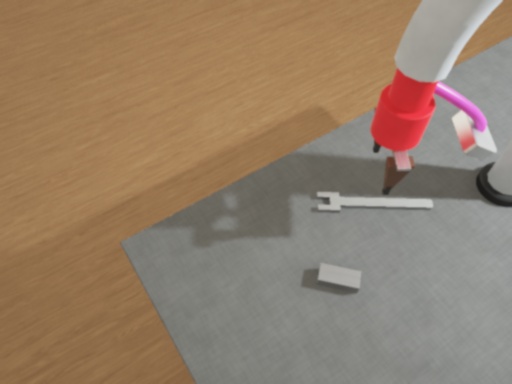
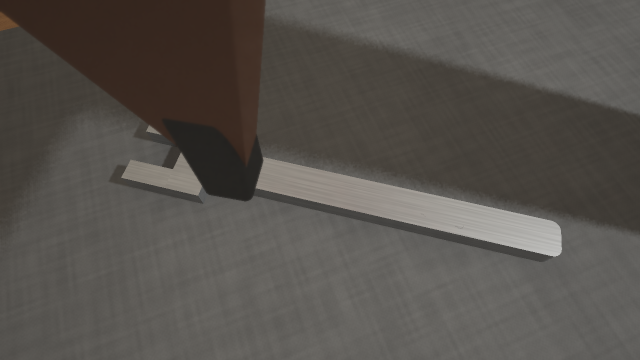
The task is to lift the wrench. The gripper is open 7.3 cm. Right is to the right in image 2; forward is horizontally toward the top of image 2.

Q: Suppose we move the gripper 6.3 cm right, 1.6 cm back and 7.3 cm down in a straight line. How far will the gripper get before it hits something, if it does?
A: All the way
